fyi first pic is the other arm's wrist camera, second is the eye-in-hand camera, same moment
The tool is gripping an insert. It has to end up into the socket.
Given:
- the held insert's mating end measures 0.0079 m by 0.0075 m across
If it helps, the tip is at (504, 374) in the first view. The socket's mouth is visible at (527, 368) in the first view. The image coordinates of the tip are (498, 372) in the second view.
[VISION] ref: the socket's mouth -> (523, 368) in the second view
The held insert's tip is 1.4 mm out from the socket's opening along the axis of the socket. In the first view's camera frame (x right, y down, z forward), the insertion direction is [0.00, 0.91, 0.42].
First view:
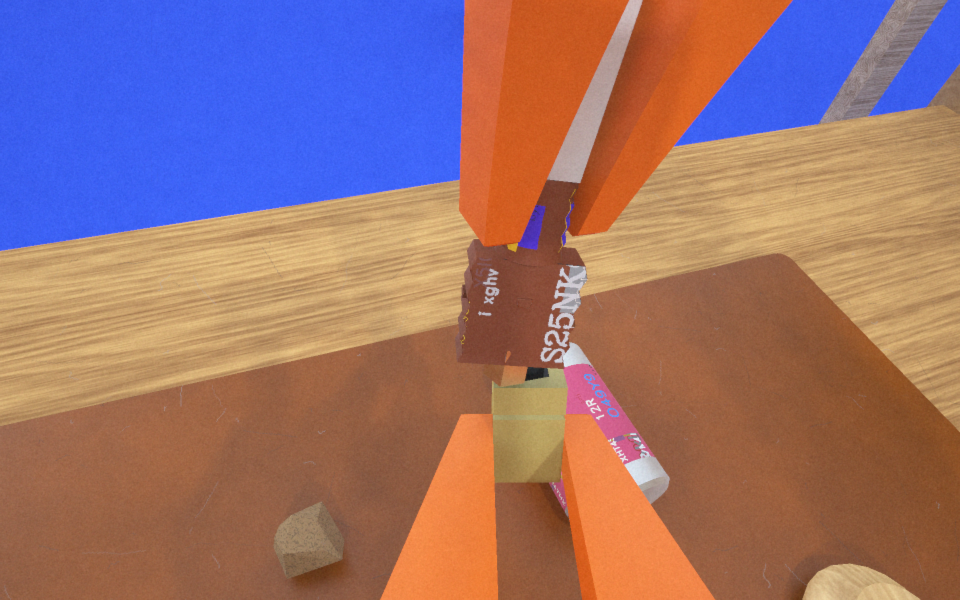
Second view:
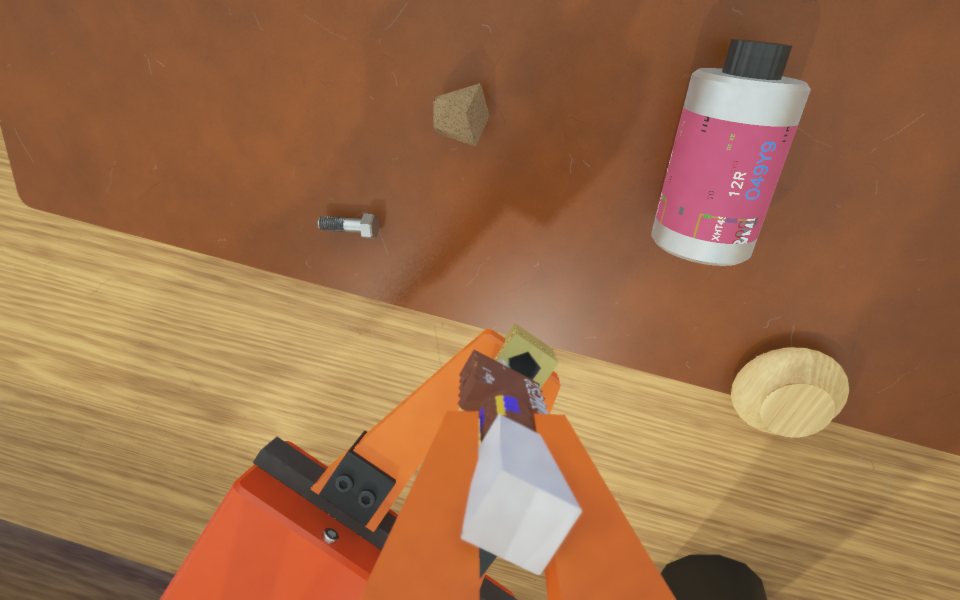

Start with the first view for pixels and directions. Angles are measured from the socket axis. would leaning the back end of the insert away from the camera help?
yes
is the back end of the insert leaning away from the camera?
no
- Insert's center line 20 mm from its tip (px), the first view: (522, 281)
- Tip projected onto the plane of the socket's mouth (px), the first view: (504, 381)
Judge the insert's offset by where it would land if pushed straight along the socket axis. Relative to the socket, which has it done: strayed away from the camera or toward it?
toward
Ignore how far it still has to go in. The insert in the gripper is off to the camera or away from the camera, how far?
To the camera, 4.8 mm.
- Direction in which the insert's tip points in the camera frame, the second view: [-0.02, -0.22, 0.98]
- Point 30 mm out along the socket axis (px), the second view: (526, 397)
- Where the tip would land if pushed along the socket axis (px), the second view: (498, 371)
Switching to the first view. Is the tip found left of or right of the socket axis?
Left
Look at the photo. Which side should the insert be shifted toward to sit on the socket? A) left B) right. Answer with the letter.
B
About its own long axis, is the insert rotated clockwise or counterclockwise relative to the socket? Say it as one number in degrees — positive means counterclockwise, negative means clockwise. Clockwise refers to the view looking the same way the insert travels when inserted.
5
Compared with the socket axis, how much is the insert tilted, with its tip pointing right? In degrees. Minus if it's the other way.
-8
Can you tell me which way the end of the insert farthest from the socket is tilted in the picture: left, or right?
Right
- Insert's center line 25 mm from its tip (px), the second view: (504, 412)
